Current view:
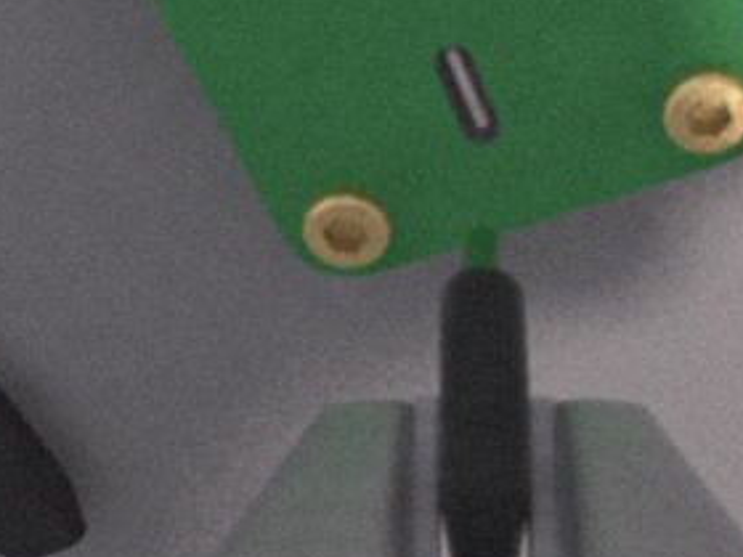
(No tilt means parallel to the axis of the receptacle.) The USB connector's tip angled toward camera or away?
toward
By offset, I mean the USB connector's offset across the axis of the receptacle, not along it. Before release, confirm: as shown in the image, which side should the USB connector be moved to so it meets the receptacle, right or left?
Left
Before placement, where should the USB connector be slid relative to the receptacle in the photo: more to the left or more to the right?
It should be slid more to the left.
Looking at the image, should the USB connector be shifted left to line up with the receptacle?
Yes
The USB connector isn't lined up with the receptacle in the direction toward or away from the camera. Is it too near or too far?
Too far
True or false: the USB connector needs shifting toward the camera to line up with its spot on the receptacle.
True
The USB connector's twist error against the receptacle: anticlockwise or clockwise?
The twist error is clockwise.
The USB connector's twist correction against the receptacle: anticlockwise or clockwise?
The twist correction is anticlockwise.
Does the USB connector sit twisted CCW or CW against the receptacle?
It sits twisted 21° CW.
